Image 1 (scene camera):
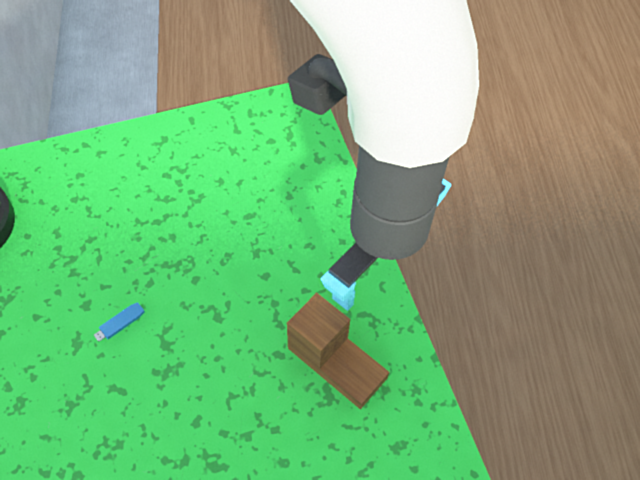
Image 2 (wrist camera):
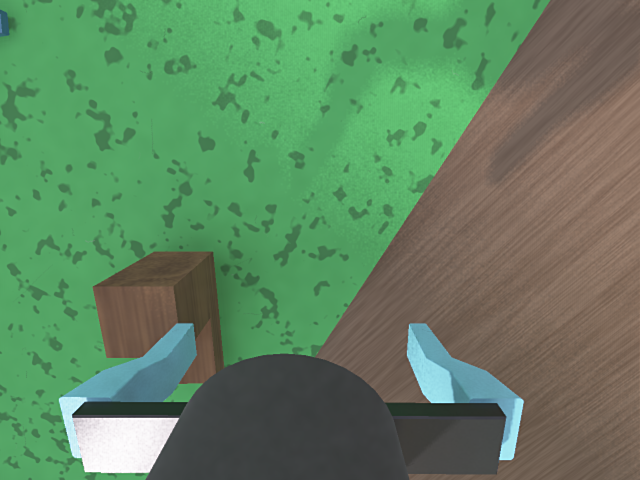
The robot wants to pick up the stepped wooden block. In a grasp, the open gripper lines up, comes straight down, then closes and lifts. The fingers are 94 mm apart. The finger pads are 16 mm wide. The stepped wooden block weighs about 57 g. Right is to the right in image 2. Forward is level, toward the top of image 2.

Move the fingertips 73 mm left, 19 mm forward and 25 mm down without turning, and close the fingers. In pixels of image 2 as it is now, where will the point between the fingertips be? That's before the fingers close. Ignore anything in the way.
(159, 278)

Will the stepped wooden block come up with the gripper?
Yes

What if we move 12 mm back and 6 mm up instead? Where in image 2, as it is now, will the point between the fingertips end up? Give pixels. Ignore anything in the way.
(300, 373)
